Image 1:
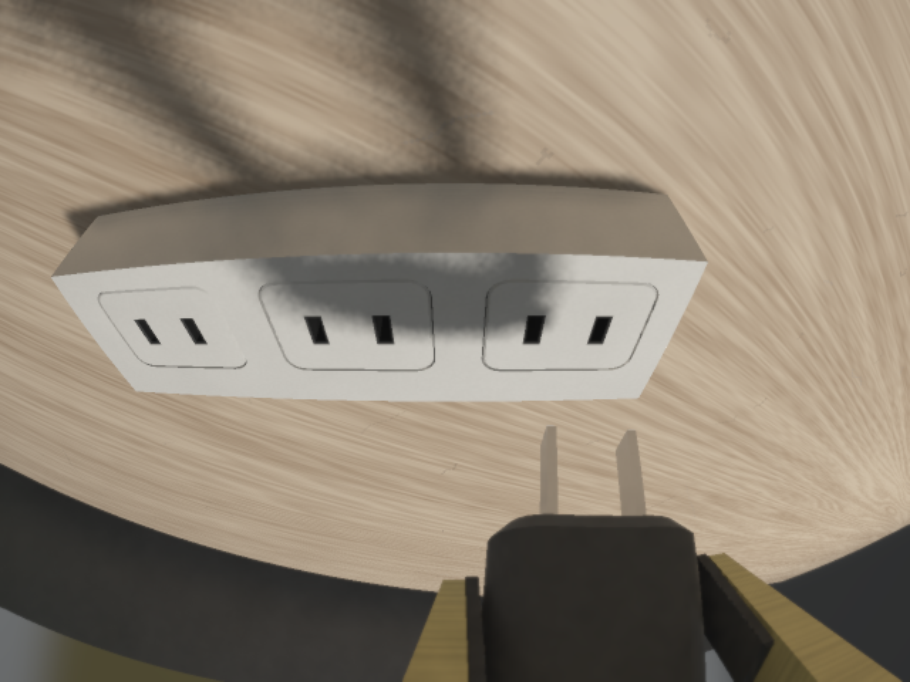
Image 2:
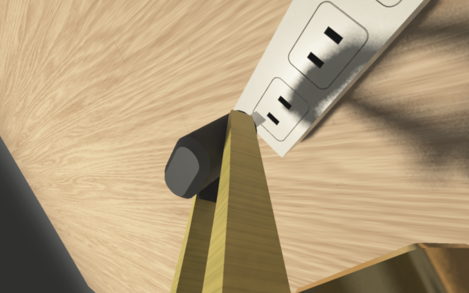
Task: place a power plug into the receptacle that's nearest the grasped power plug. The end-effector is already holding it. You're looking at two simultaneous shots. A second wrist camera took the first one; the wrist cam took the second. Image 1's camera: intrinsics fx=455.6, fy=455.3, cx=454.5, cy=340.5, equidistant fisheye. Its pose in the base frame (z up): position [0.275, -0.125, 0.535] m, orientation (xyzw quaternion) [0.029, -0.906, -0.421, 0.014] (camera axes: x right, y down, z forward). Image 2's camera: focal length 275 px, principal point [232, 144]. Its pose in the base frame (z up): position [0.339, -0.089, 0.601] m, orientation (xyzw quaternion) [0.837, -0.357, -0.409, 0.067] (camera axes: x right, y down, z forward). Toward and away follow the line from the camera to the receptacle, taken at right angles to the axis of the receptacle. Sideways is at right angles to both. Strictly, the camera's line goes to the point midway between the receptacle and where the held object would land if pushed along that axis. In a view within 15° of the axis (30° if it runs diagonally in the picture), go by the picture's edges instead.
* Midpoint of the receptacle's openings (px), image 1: [567, 330]
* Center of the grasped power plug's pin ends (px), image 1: [587, 437]
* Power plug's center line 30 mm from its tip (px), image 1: [594, 630]
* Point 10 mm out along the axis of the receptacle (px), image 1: [576, 374]
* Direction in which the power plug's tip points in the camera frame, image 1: [0.10, -0.73, 0.68]
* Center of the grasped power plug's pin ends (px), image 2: [254, 125]
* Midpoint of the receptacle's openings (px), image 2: [278, 110]
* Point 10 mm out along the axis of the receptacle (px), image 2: [268, 117]
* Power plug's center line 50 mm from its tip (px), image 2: [182, 171]
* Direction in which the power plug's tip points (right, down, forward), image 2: [0.56, -0.38, 0.73]
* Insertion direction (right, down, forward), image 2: [0.64, -0.40, 0.66]
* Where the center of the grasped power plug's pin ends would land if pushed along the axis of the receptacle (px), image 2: [278, 110]
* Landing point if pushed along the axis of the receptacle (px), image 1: [567, 331]
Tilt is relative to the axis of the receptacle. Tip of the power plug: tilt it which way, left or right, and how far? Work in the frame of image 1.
5° to the left
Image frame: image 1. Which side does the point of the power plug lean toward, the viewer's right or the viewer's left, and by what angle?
The viewer's right, 5°
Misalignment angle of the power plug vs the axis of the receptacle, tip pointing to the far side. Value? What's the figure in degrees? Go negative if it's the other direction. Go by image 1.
+5
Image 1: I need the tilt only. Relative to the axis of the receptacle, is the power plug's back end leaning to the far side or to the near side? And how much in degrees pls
Near side, 5 deg
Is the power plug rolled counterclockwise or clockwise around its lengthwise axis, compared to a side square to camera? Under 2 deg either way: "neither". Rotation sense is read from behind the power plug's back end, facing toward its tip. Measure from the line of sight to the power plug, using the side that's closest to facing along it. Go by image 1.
Clockwise
